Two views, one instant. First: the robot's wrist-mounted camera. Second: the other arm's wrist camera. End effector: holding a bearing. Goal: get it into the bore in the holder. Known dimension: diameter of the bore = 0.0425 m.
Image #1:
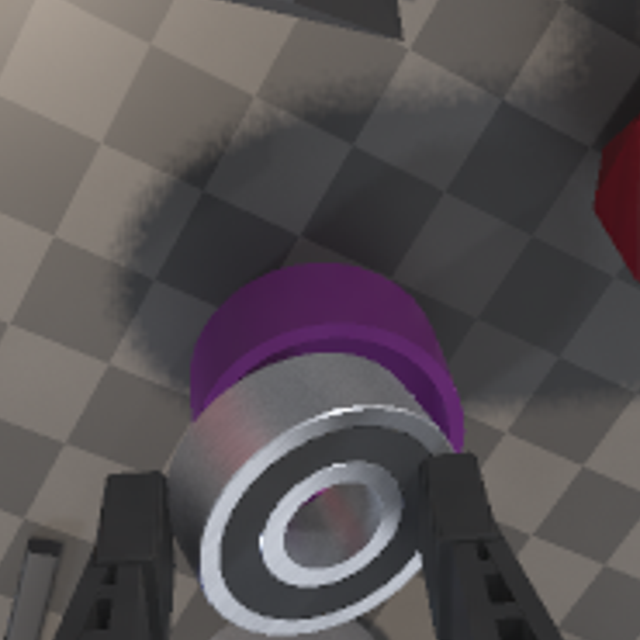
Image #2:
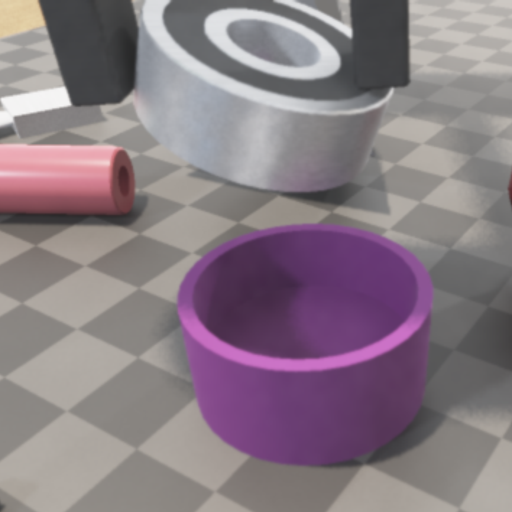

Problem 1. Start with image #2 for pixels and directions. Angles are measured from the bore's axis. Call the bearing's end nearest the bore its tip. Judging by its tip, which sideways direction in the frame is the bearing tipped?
Left
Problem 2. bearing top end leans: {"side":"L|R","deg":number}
{"side":"R","deg":16.5}
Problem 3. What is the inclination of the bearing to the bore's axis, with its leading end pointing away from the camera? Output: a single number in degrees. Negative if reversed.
8.1
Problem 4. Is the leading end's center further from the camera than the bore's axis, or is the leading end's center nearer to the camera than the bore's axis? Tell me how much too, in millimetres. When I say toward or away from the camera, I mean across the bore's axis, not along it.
14.7 mm further
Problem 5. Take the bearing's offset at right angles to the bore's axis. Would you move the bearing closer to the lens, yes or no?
Yes
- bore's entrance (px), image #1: (331, 443)
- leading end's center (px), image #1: (294, 469)
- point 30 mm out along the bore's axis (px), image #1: (353, 546)
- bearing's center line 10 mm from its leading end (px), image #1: (321, 508)
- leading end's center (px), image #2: (257, 120)
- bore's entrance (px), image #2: (306, 286)
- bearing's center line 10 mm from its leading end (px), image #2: (268, 67)
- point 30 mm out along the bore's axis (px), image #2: (297, 133)
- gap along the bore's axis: 26.9 mm
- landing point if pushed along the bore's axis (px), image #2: (269, 248)
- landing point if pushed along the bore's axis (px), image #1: (279, 381)
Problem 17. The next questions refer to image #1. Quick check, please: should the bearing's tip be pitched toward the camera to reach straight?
No
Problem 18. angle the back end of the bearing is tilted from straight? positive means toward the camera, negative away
-8.0°
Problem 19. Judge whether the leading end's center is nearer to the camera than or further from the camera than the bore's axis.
nearer
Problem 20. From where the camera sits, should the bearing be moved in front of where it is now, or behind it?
behind
